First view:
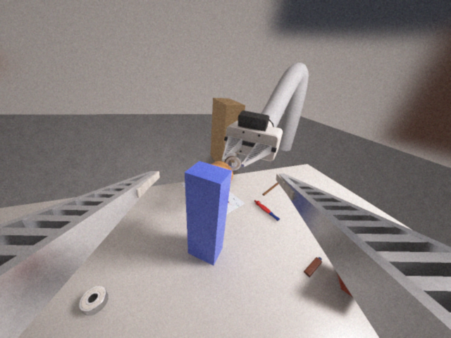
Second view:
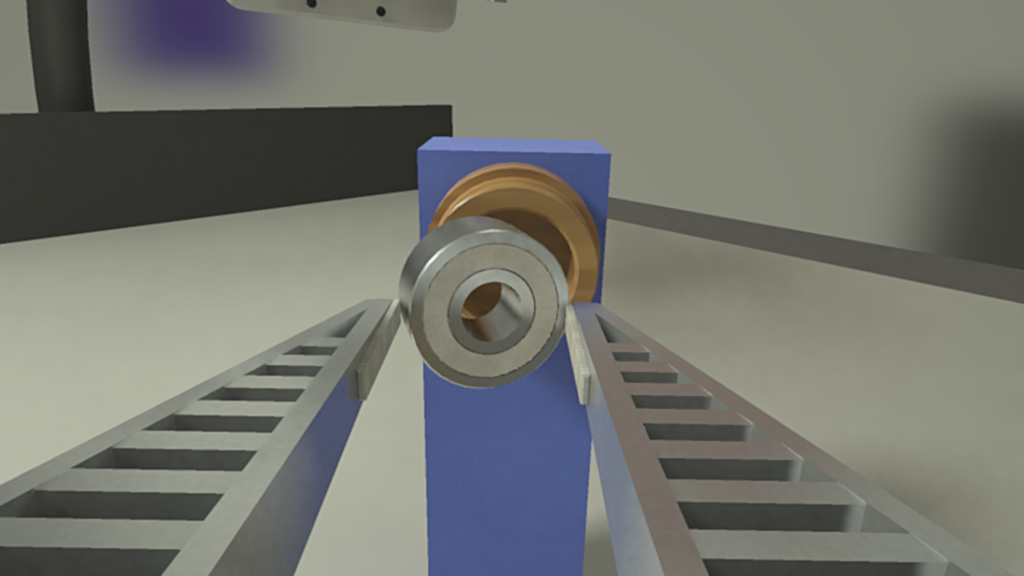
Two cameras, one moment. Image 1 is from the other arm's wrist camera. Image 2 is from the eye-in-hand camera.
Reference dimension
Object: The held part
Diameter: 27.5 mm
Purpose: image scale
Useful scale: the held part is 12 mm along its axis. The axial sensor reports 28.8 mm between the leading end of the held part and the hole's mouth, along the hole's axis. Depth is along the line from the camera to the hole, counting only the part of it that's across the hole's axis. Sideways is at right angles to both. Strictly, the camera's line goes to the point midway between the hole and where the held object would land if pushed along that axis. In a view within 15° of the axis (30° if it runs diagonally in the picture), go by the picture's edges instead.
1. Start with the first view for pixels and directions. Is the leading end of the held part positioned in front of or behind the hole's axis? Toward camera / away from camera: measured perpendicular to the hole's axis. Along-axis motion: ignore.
In front
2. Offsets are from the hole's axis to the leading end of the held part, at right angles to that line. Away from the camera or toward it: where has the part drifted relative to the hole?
Toward it
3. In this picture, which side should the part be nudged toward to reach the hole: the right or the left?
It should be nudged toward the left.
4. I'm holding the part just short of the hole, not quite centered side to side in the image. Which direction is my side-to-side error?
Rightward.
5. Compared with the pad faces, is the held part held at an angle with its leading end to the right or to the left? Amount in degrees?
Can't tell exactly from this view: probably between 0.0 degrees and 33.0 degrees right. A closer look or another angle would help.
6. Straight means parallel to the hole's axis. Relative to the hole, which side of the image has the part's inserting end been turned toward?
Right
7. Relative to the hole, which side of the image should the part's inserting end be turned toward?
Left
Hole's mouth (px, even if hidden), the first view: (221,172)
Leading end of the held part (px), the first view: (232,163)
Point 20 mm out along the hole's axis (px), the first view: (226,167)
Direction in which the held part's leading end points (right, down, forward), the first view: [-0.10, 0.52, -0.85]
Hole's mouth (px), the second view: (512,272)
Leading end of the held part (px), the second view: (474,291)
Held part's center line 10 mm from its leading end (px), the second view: (488,308)
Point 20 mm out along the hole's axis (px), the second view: (512,302)
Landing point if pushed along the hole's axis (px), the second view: (481,250)
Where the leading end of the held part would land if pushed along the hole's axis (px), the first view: (225,171)
